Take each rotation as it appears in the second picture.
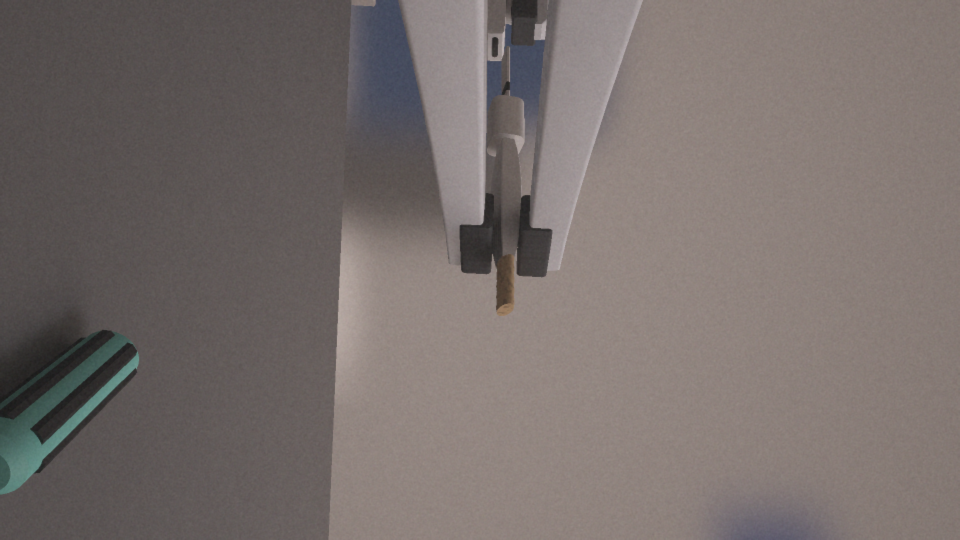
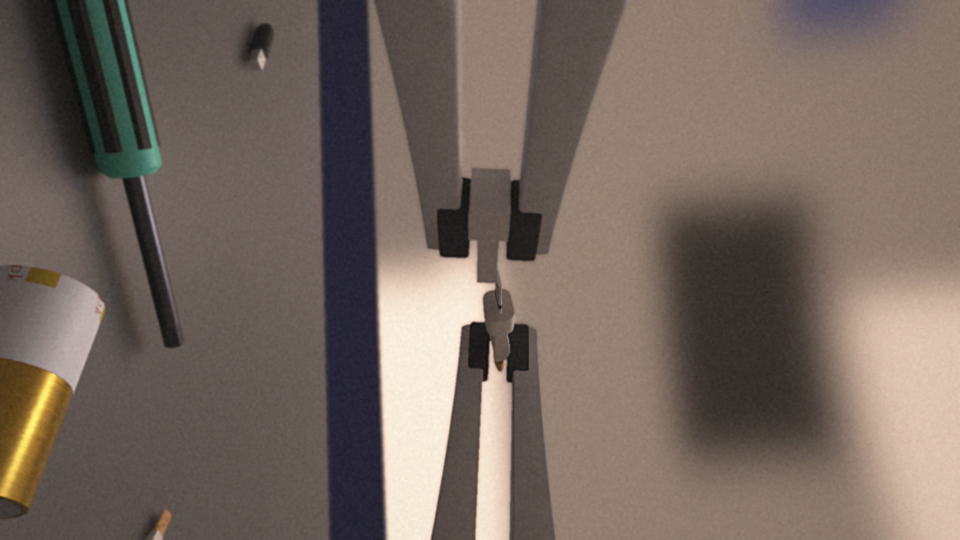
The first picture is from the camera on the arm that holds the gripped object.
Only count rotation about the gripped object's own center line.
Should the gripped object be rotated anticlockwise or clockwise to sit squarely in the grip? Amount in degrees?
clockwise, 14°
